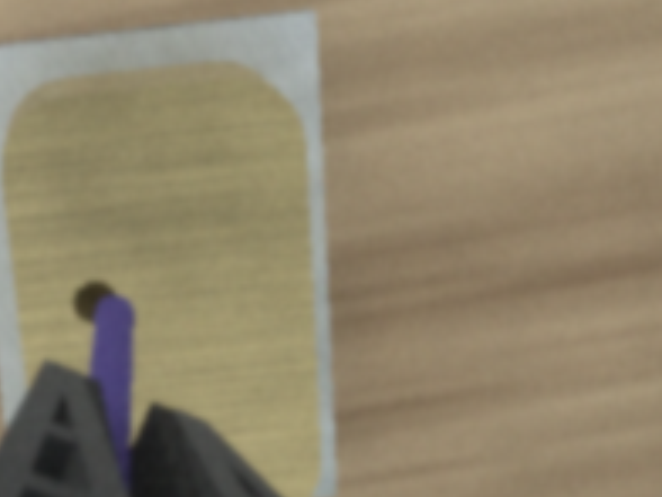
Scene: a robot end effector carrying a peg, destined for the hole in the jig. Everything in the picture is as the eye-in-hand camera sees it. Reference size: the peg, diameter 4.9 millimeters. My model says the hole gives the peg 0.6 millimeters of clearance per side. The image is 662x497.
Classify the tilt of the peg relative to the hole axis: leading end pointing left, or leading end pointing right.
right
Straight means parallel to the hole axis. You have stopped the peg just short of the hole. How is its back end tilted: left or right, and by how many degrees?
Left, 3°
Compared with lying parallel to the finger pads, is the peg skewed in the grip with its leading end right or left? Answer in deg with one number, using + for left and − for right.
-4
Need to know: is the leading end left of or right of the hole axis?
right
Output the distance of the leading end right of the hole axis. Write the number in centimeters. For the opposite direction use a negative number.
0.19
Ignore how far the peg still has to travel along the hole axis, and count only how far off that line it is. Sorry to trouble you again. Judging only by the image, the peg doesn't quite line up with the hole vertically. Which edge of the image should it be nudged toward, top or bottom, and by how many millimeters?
Bottom, 4.1 mm
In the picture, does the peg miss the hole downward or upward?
It misses upward in the picture.
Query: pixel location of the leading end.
(115, 313)
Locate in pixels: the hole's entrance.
(96, 303)
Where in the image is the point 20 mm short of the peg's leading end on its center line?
(111, 364)
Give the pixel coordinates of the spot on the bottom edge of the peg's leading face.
(114, 332)
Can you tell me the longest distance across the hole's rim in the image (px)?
44
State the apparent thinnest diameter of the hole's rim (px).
42
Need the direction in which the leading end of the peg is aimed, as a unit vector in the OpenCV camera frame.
[0.06, -0.37, 0.93]
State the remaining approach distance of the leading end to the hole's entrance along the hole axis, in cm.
1.99 cm
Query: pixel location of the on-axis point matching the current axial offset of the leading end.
(99, 345)
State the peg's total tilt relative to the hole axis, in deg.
3
